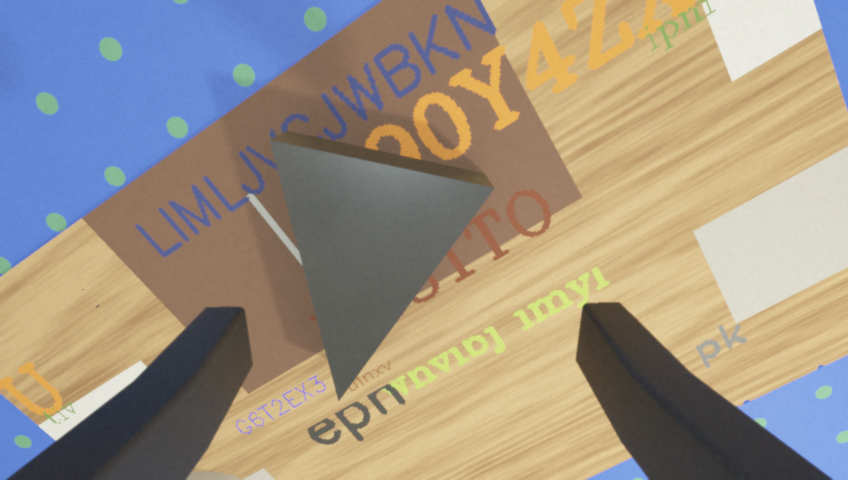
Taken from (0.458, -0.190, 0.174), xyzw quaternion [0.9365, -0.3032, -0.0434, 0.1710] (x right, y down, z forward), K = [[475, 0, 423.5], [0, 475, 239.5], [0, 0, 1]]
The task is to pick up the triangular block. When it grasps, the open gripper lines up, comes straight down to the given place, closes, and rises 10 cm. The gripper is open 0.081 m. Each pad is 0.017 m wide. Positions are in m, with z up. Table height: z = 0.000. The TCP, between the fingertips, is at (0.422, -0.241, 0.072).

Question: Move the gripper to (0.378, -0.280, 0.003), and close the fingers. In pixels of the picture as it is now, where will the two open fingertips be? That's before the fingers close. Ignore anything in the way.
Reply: (287, 368) and (479, 365)

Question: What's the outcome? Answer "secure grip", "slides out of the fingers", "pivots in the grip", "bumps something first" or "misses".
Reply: secure grip

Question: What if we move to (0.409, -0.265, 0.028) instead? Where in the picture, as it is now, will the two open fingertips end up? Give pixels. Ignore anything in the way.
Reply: (309, 335) and (538, 332)

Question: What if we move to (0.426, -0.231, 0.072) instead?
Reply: (232, 299) and (573, 295)

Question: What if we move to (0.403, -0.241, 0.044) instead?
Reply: (232, 320) and (496, 317)
